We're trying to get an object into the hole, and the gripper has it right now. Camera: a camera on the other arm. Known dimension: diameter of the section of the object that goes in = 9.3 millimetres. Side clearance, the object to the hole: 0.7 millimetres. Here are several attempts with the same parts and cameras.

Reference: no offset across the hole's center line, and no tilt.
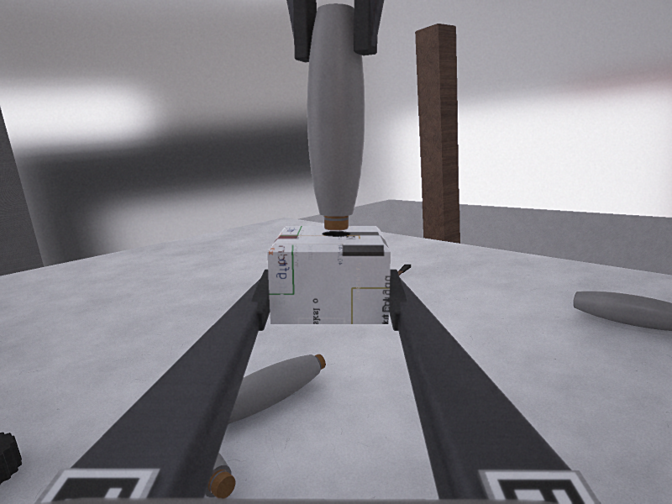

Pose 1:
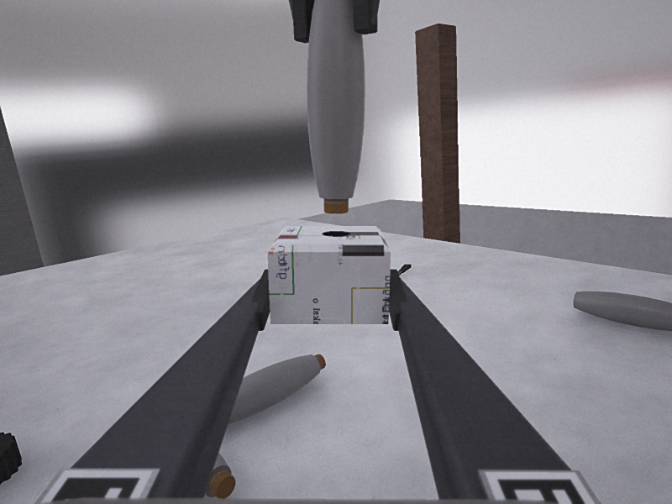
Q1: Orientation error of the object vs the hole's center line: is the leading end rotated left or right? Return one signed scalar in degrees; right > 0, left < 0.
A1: 0
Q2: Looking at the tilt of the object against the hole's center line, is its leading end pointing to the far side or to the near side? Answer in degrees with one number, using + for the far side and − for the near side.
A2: 0
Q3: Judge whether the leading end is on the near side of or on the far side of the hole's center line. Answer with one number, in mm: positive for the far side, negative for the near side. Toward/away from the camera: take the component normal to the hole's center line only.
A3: -0.2
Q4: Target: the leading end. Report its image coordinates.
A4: [336, 212]
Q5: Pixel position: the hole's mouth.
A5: [336, 233]

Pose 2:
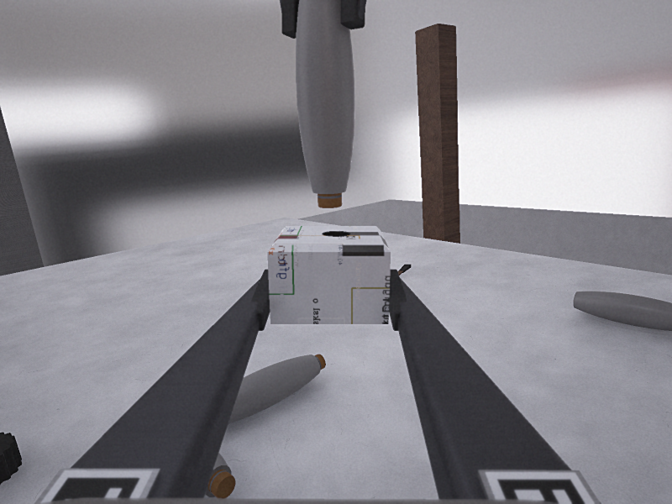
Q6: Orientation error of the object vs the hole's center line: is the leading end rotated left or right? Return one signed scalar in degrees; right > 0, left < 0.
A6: 2
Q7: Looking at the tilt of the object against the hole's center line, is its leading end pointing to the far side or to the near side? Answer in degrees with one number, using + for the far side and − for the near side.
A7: 3
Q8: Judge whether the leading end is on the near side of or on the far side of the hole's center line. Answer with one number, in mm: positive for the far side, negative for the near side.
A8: 2.2
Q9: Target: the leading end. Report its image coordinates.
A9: [330, 206]
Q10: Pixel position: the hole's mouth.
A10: [336, 233]

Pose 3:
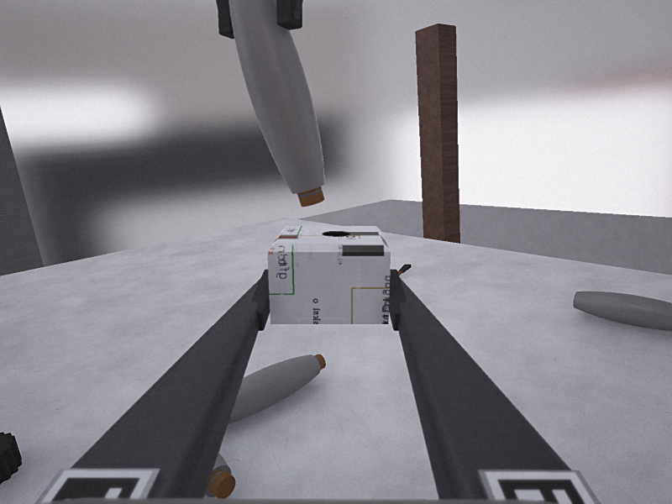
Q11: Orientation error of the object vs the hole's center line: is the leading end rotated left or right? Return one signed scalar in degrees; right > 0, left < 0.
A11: 16
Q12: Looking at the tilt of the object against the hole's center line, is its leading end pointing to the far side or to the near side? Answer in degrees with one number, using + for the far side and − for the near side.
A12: 1
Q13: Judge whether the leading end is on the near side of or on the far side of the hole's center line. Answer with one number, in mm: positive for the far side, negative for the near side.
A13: -1.0
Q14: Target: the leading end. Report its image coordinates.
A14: [313, 203]
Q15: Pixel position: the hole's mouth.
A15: [336, 233]

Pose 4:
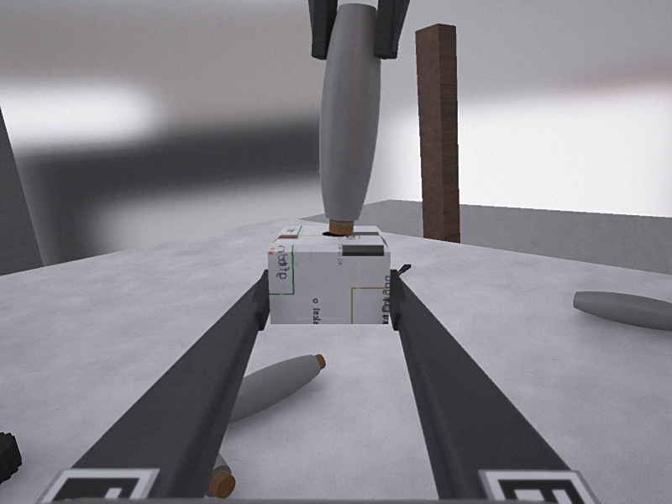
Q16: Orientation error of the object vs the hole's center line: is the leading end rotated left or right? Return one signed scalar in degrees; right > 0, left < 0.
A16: -4
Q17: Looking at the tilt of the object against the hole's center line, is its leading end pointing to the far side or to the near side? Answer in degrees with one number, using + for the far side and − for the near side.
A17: 2
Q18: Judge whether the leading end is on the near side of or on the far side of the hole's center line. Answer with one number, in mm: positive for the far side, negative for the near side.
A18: -2.1
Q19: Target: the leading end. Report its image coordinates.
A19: [341, 232]
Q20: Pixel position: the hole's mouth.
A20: [336, 233]

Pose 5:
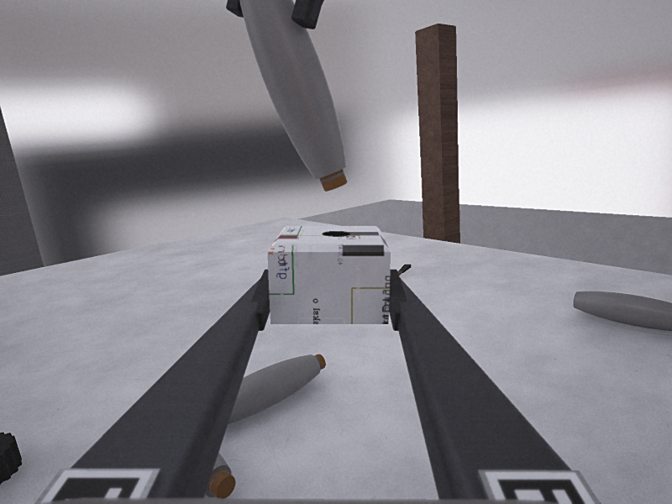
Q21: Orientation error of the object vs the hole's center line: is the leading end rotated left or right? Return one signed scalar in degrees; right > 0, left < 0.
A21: 21
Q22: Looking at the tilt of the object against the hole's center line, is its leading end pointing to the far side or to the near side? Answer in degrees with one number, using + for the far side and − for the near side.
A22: 2
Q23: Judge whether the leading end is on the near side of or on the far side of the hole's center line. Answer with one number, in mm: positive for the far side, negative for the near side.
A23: 0.1
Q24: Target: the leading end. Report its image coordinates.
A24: [336, 186]
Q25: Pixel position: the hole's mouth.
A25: [336, 233]

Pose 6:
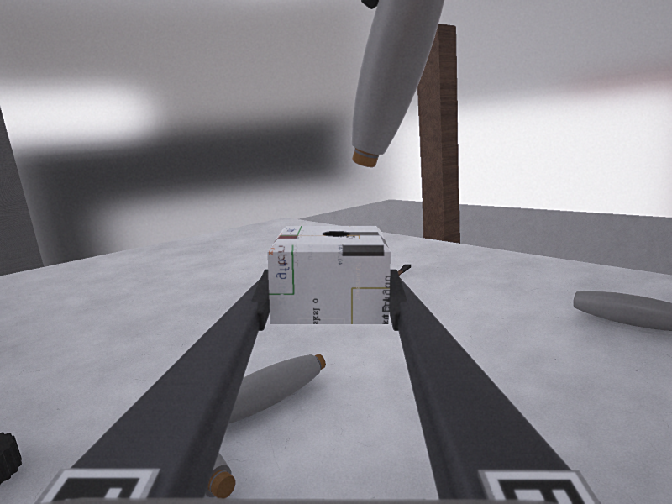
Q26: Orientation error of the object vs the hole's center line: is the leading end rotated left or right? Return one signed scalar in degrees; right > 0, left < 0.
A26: -15
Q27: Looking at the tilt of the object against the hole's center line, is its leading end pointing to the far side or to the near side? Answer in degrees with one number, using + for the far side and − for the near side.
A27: 15
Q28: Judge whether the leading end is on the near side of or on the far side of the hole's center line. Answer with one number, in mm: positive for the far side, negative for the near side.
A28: 2.2
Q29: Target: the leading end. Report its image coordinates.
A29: [363, 162]
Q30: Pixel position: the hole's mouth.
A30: [336, 233]

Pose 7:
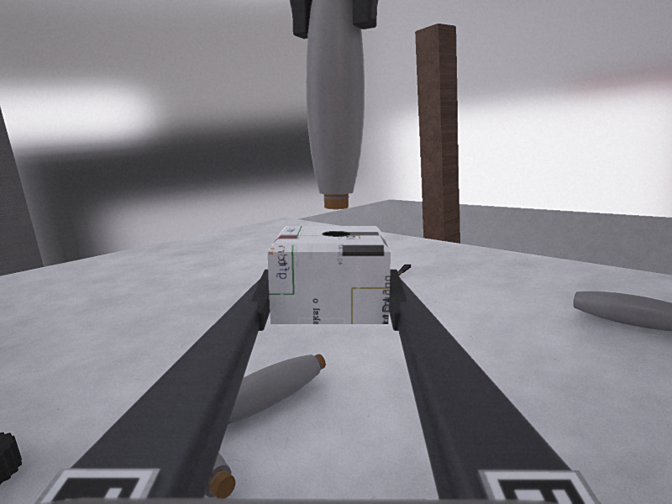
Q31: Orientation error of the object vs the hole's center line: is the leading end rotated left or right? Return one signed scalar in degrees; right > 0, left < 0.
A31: 0
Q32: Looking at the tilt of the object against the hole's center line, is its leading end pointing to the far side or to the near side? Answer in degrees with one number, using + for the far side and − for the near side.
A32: 0
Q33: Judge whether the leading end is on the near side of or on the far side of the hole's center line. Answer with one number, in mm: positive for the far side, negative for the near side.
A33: -0.4
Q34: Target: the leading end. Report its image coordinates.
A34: [336, 207]
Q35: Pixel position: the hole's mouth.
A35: [336, 233]
